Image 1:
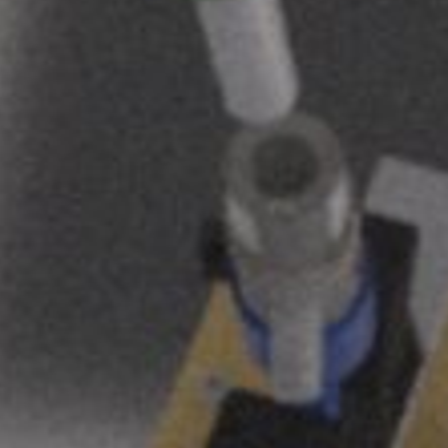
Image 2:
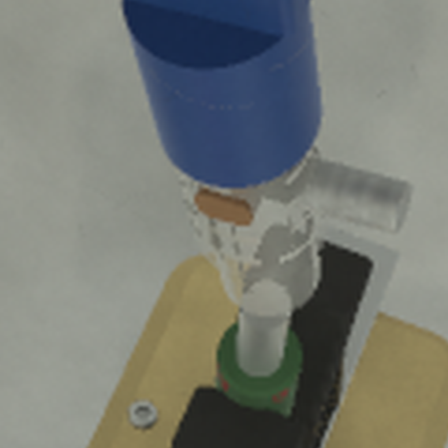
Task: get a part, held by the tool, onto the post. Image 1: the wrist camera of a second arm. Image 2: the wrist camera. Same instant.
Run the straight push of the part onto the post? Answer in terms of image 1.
No. Swing the part's tail end 11° to the near side, pivoting on its leading end. Then push it straight on.
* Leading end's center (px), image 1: (282, 166)
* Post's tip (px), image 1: (261, 92)
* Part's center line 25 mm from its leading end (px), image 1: (298, 262)
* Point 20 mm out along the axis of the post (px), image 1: (295, 222)
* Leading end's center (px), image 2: (270, 272)
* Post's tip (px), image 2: (266, 305)
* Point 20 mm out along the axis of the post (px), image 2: (275, 237)
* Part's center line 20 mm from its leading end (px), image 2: (249, 168)
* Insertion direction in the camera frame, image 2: [0.04, 0.24, 0.97]
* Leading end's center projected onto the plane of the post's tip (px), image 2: (266, 307)
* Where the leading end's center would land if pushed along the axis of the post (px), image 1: (263, 93)
